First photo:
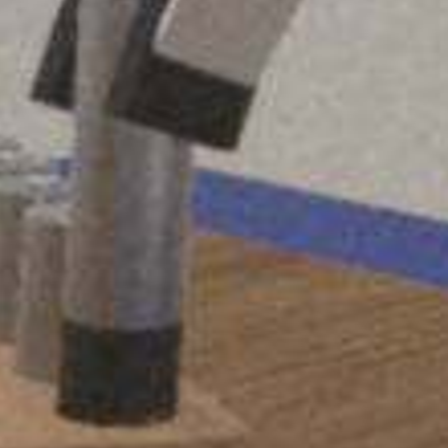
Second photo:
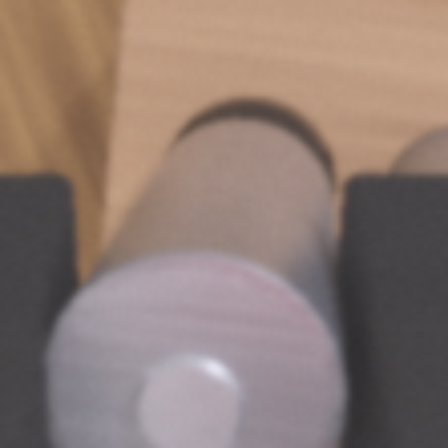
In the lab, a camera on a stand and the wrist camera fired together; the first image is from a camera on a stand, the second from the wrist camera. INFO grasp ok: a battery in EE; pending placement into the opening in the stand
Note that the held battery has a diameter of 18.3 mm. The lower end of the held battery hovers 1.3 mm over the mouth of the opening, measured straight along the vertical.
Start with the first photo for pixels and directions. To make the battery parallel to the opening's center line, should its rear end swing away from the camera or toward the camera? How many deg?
0°
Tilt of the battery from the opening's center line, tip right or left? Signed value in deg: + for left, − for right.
0
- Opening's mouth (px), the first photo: (116, 410)
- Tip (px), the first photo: (117, 402)
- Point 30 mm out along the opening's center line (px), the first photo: (130, 218)
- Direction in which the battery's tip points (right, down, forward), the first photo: [-0.08, 0.99, 0.11]
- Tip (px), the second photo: (247, 184)
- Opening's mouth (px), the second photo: (249, 181)
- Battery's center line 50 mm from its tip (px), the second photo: (210, 325)
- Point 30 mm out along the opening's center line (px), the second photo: (231, 252)
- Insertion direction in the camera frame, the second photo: [0.08, -0.33, 0.94]
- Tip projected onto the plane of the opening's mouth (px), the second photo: (247, 182)
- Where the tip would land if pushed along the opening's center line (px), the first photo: (117, 410)
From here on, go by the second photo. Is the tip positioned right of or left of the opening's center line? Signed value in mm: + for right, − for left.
0
